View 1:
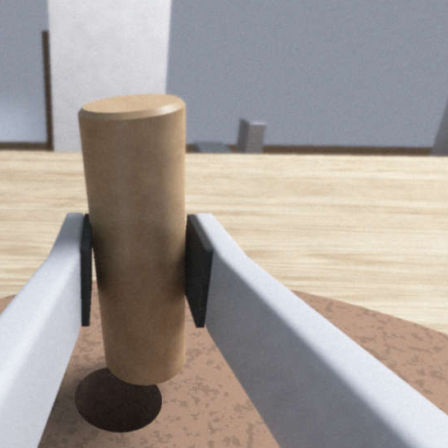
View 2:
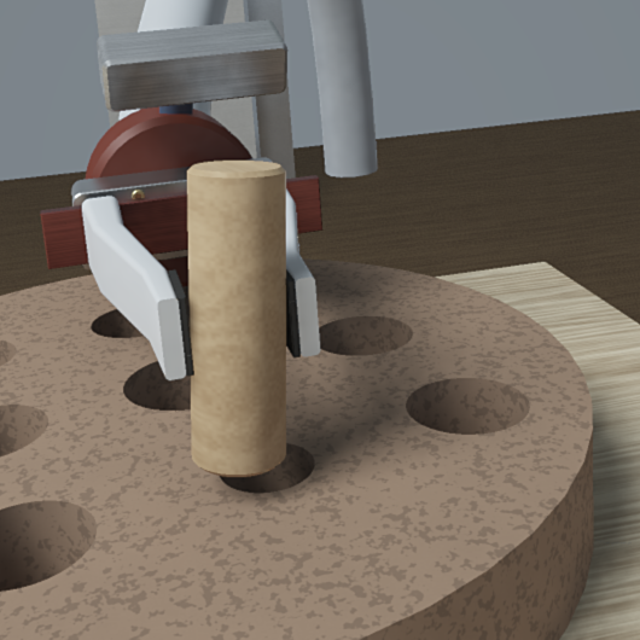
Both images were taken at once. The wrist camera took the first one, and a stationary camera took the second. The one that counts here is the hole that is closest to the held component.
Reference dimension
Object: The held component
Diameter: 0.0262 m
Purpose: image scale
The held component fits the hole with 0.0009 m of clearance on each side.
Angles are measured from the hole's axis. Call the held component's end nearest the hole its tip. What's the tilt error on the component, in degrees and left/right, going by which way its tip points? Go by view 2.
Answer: 5° left

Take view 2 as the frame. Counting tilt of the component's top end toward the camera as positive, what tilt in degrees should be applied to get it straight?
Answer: 4°

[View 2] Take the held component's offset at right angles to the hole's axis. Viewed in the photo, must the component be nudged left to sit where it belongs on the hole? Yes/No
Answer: No

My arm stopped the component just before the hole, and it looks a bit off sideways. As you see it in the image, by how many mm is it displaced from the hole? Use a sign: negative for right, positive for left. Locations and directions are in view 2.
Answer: +7.6 mm

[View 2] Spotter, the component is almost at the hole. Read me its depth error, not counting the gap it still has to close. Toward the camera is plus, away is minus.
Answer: +9.3 mm
